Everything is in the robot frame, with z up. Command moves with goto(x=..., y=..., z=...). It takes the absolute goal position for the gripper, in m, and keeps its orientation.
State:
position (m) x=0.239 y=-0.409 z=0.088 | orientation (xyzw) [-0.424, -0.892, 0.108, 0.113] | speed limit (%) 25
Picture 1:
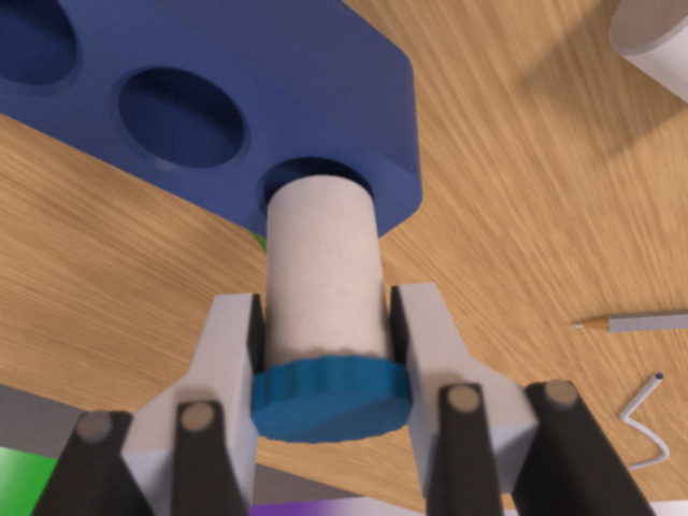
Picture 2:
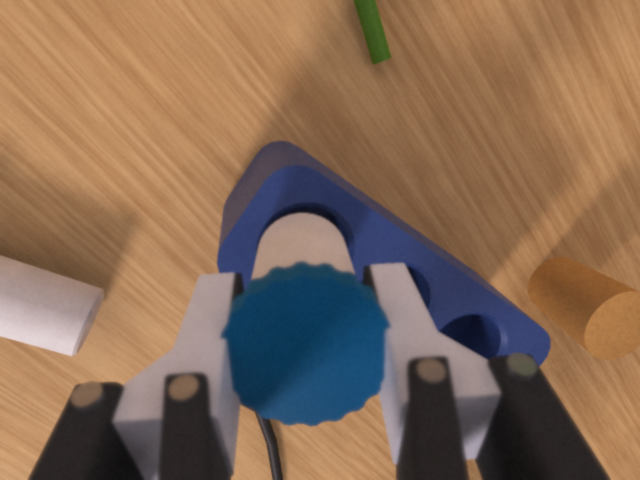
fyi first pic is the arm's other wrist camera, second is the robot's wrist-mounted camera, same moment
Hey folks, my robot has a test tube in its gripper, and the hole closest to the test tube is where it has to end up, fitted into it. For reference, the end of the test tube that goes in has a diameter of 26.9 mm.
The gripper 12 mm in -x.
goto(x=0.227, y=-0.409, z=0.088)
